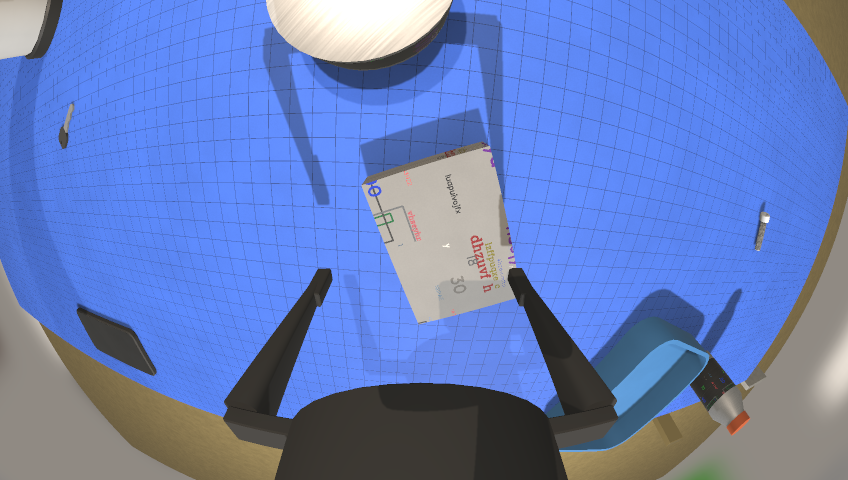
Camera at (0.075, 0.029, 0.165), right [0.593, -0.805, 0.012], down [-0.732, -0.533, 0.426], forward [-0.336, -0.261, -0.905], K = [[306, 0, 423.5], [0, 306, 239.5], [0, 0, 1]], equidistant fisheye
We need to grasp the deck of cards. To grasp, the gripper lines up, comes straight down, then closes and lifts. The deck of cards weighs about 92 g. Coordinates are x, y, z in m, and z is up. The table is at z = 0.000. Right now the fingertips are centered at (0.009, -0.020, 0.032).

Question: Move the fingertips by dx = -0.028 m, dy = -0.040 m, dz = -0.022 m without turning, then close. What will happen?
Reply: A finger catches its edge, and pushes it aside.
